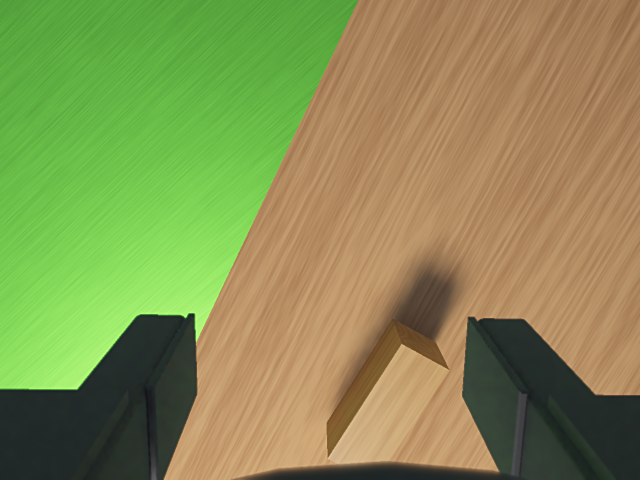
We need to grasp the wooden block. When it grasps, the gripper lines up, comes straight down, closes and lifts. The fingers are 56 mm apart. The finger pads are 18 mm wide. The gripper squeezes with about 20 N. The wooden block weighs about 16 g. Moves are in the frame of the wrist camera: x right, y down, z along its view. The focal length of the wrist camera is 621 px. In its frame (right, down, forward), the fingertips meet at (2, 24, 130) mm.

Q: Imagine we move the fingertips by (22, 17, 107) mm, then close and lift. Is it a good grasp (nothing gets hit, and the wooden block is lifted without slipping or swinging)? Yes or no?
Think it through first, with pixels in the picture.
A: Open fingertips: (309, 346) and (455, 347)
Their height above the table: 8 mm
Way in: clear.
The fingers overlap it by 17 mm from their tips.
Width at the pads: 24 mm
Once gripped, the pads press on it head-on.
Weight: about 16 g
Center of mass: (383, 398), 21 mm horizontally from the middle of where it's gripped
The pads can hold that.
Answer: Yes
